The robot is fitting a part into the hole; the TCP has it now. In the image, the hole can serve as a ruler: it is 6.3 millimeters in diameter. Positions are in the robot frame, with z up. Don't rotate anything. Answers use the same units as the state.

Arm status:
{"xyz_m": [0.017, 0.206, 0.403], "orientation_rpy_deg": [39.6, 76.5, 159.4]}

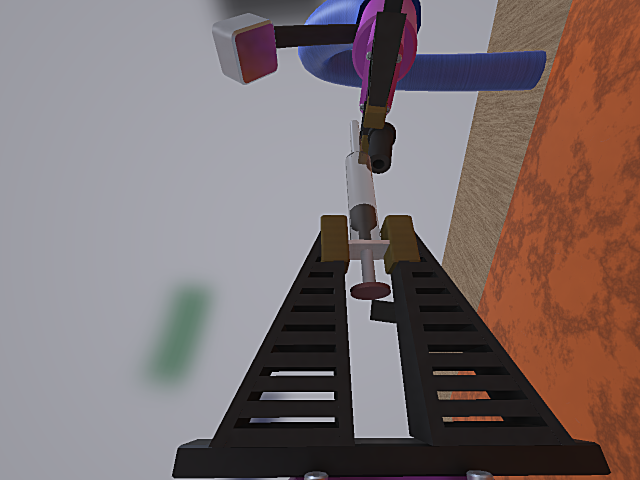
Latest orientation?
[39.6, 76.5, 159.4]
